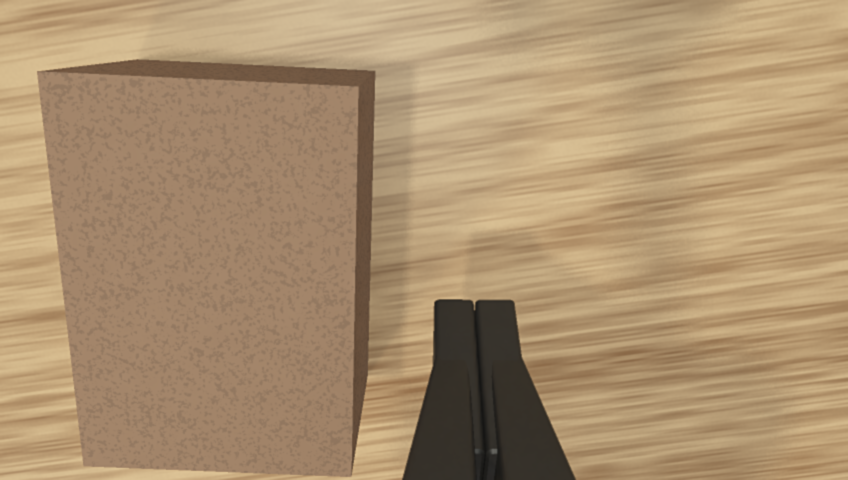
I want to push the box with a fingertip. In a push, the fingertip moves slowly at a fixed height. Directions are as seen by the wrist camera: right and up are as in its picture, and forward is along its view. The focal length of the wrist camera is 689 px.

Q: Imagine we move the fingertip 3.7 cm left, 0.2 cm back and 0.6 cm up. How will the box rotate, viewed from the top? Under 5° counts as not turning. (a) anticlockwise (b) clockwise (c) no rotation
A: c
